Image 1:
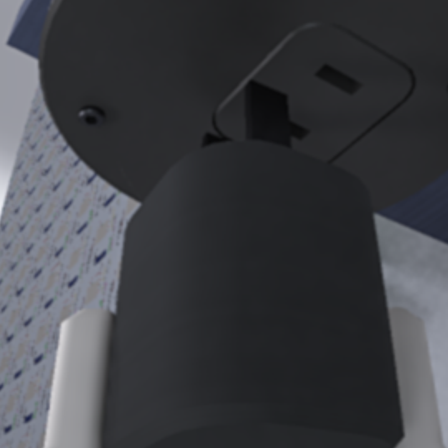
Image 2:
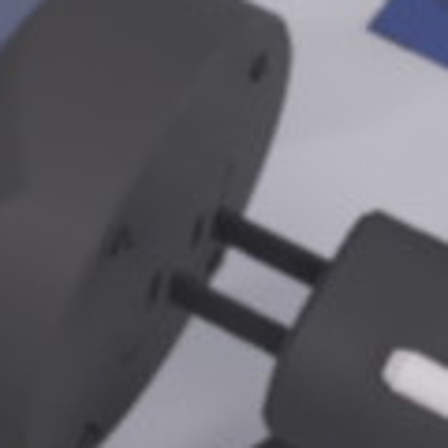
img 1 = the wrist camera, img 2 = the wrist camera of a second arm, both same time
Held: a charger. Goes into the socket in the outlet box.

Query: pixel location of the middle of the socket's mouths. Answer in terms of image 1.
(312, 104)

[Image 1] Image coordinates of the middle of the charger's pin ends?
(243, 114)

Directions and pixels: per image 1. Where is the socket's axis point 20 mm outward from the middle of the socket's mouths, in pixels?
(322, 209)

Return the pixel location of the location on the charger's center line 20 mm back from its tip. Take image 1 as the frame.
(245, 225)

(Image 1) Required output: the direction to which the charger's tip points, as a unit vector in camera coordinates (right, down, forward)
[0.00, -0.67, 0.74]

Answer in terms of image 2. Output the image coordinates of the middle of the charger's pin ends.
(192, 252)

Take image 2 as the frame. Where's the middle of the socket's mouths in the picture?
(176, 260)

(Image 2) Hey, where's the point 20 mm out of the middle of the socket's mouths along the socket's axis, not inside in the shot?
(299, 326)

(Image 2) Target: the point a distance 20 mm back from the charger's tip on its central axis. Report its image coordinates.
(322, 318)

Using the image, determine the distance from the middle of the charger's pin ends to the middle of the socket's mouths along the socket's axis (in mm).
3.9

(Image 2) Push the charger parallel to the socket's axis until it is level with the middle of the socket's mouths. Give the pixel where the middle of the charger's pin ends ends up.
(168, 239)

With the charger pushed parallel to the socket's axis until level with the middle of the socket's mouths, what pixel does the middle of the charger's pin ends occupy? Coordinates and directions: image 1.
(243, 96)

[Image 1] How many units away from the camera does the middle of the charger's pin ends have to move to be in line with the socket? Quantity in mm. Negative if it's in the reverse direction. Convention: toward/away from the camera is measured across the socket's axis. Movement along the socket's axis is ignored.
2.4

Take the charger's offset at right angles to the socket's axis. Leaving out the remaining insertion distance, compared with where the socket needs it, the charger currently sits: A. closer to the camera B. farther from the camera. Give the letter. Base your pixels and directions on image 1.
A

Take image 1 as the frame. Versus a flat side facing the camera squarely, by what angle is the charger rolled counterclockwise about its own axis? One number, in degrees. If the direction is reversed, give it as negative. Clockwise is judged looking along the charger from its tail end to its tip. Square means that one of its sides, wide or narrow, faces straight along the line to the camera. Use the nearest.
-31.2

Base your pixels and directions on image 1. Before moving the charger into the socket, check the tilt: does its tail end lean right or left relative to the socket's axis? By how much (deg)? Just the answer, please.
0.8° right

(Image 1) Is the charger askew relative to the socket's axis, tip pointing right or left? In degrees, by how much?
0.8° left

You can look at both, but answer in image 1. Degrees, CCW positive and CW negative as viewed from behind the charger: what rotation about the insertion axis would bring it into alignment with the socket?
-4.4°

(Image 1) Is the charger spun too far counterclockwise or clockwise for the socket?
Counterclockwise

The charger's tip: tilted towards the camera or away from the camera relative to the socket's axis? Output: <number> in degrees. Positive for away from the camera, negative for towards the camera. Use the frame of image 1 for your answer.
0.6

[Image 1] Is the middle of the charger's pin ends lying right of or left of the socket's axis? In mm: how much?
10.6 mm left

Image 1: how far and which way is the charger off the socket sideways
10.6 mm left

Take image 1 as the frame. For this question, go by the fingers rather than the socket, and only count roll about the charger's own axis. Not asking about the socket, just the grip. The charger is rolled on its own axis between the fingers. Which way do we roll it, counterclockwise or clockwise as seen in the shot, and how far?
Counterclockwise, 29.9°

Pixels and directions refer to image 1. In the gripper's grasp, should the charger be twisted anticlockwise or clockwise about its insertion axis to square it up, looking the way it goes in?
Anticlockwise

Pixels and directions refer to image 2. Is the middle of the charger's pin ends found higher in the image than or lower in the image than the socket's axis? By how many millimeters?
2.2 mm higher

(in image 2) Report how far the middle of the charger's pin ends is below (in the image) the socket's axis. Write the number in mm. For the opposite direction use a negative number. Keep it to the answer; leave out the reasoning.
-2.2

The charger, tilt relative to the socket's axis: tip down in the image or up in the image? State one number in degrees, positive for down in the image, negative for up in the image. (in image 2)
0.6
